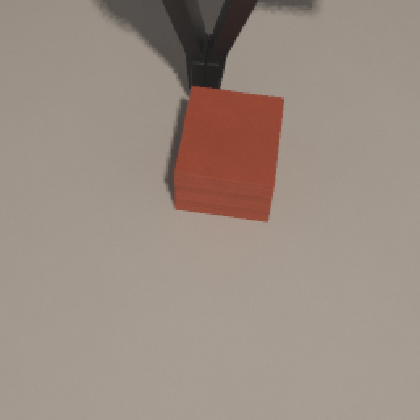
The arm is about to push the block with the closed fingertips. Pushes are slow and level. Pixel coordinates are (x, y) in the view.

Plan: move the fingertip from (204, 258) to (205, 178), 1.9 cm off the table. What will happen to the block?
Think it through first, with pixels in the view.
In the view, it goes mostly up.
The center of mass is at (229, 153). Projected to the push's height, it's at (230, 147).
The push's line passes left of the center of mass.
Pushing up, left of the center of mass, turns it clockwise.
Answer: It slides, and turns clockwise by about 5° (seen from above).
